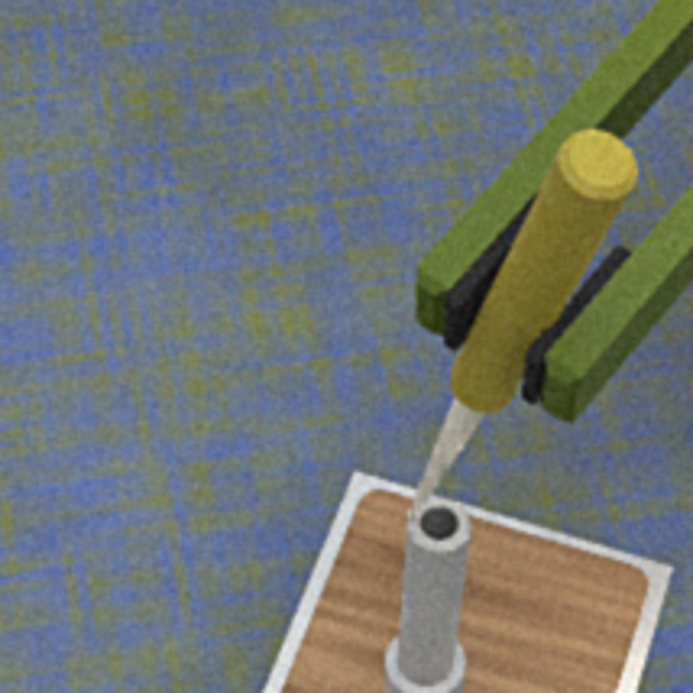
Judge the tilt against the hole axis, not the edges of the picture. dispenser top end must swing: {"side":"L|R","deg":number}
{"side":"L","deg":10.3}
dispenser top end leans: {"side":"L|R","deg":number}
{"side":"R","deg":10.3}
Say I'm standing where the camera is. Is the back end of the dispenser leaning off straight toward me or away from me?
Toward
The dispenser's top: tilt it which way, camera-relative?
Away from the camera.
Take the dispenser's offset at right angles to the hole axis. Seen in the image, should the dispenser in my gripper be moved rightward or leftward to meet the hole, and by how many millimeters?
Rightward, 4.5 mm
